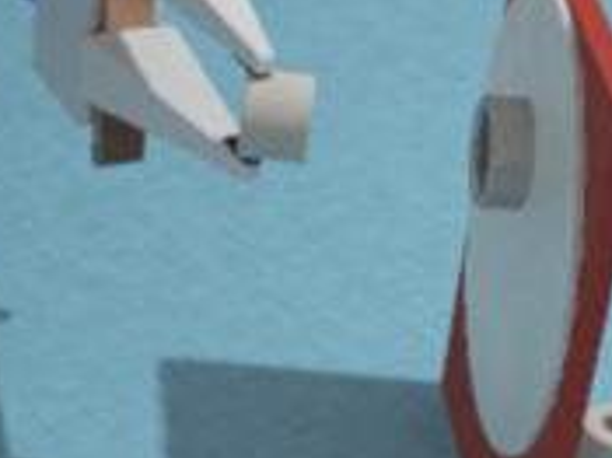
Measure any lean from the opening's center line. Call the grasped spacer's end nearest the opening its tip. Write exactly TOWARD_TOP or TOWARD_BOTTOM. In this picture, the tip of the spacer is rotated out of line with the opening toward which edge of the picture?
TOWARD_BOTTOM

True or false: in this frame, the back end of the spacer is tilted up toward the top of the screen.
True

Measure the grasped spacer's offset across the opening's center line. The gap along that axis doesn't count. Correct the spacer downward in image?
Yes

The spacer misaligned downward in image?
No

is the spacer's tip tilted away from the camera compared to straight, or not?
no

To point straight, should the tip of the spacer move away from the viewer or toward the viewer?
away

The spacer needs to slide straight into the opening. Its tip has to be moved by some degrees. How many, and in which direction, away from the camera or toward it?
8 degrees, away from the camera.
